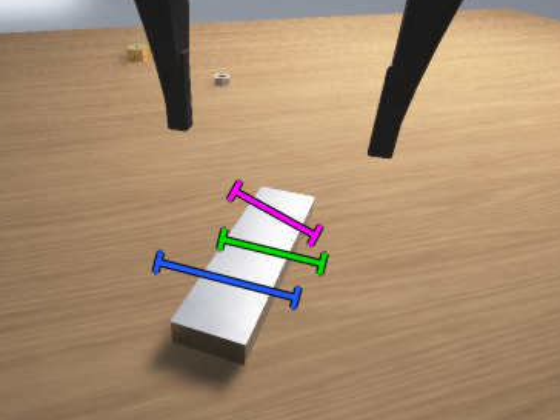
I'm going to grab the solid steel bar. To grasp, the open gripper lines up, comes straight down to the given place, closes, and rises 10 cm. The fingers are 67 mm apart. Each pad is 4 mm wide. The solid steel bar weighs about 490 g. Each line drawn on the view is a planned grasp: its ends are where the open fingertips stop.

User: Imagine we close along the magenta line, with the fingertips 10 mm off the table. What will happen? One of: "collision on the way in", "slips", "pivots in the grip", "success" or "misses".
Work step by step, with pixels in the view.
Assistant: Open fingertips: (234, 190) and (315, 235)
Way in: clear.
The fingers overlap it by 4 mm from their tips.
Width at the pads: 42 mm
Once gripped, the pads press on it about 25° from head-on.
Weight: about 490 g
Center of mass: (254, 258), 42 mm horizontally from the middle of where it's gripped
That's more twist than the pads can resist.
Answer: pivots in the grip
